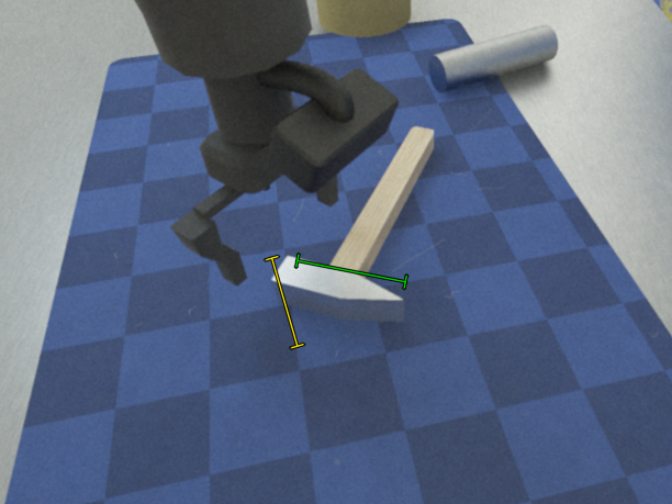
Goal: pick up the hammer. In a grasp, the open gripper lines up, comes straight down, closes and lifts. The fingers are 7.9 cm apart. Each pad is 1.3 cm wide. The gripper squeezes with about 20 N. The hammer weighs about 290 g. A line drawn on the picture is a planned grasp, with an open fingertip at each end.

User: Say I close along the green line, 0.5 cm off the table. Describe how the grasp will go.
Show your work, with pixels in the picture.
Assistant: Open fingertips: (297, 260) and (405, 281)
Way in: clear.
The fingers overlap it by 1.1 cm from their tips.
Width at the pads: 2.0 cm
Once gripped, the pads press on it head-on.
Weight: about 290 g
Center of mass: (337, 278), 1.4 cm horizontally from the middle of where it's gripped
The pads can hold that.
Answer: It's held firmly, and lifts cleanly.
